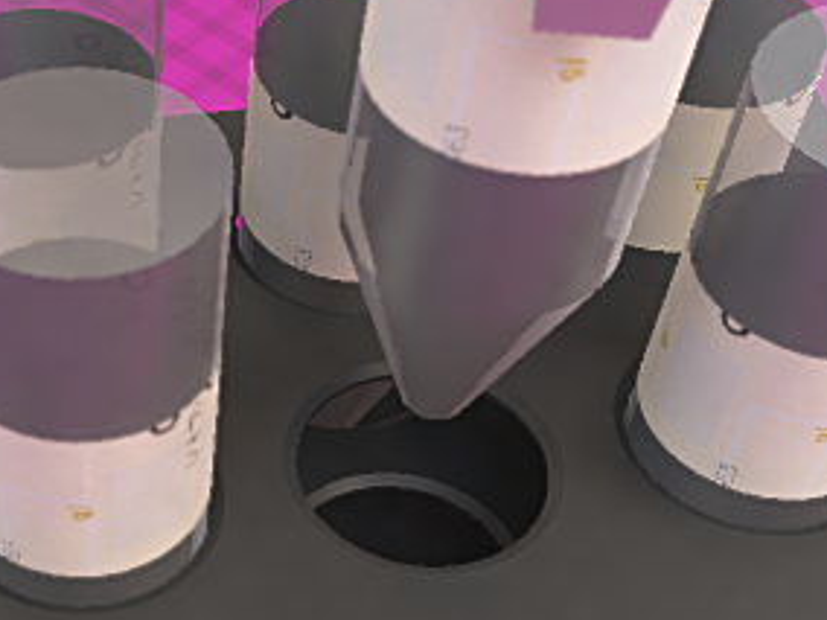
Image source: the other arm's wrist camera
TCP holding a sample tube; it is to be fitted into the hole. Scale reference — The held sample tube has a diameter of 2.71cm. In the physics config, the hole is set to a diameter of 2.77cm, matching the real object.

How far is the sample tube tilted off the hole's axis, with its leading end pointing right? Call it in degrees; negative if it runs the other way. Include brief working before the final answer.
Leading end at x=433, y=395
30 mm back along its center line: x=491, y=169
If it were straight, that would be at x=483, y=172
The difference has a component of 6.7 px right
At about 11.04 px/mm, that's 6.7 / 11.04 = 0.6 mm
Its upper end leans asin(0.6 / 30) = 1° that way, so its leading end points left
So: -1
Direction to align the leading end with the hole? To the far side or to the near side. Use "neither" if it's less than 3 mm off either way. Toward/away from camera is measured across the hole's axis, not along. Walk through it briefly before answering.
Leading end at x=433, y=395, hole at x=423, y=461
Gap along the axis ≈ 8.4 mm
Pushed straight in, it lands at x=421, y=447
Its miss has a component of 13.7 px to the far side
Scale that way ≈ 6.89 px/mm
Offset = 13.7 / 6.89 = 2.0 mm
So: neither
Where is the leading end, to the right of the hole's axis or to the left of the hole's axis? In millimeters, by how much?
0.5 mm left
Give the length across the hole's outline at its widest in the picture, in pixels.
256
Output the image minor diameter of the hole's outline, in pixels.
191
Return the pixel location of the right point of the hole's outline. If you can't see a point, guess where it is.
x=549, y=488
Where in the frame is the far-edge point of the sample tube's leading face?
x=438, y=373
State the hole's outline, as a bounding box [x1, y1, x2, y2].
[296, 368, 549, 562]
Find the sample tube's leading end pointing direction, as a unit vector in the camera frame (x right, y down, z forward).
[-0.03, 0.58, 0.81]
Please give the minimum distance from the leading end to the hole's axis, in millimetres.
2.1
